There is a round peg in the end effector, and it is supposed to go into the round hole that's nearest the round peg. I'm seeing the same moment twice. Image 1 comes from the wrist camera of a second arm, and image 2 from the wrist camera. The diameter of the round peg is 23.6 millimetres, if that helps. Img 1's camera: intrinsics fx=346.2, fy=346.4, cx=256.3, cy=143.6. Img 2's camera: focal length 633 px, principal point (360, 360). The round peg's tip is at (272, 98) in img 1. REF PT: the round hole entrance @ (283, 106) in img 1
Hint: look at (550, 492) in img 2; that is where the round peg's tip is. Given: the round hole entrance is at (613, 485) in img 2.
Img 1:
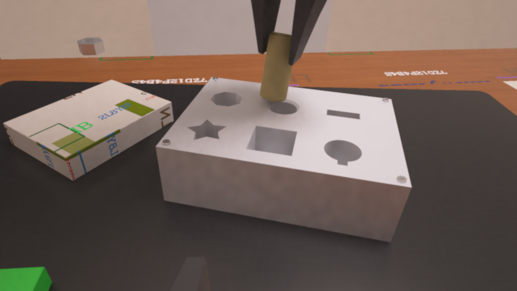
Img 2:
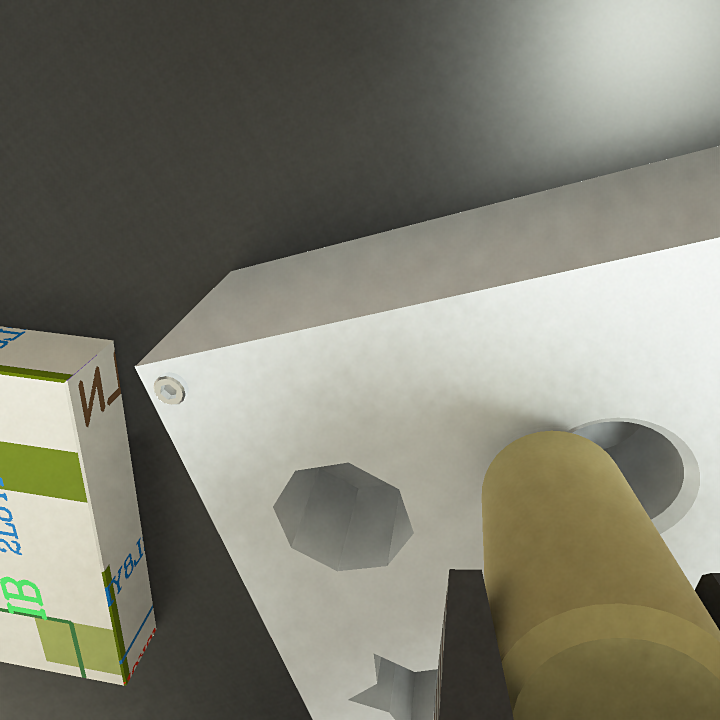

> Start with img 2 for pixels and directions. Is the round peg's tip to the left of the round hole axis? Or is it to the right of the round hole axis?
Left
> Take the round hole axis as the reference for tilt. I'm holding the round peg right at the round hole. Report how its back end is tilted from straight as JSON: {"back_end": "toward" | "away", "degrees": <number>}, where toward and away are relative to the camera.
{"back_end": "toward", "degrees": 16}
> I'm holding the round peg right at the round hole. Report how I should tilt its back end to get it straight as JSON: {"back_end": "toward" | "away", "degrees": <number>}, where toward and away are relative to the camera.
{"back_end": "away", "degrees": 16}
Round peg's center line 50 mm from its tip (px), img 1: (282, 39)
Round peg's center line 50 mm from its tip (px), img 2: (613, 699)
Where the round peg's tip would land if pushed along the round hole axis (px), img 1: (272, 103)
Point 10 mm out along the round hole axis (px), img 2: (624, 524)
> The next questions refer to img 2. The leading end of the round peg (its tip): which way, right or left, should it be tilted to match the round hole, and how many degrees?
Right, 4°
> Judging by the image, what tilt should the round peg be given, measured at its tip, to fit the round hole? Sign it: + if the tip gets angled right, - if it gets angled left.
4°
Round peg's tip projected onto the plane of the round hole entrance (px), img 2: (548, 477)
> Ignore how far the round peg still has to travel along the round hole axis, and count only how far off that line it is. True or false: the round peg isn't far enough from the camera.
True
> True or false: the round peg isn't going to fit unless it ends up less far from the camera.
False
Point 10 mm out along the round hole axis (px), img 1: (284, 96)
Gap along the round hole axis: 4.1 mm
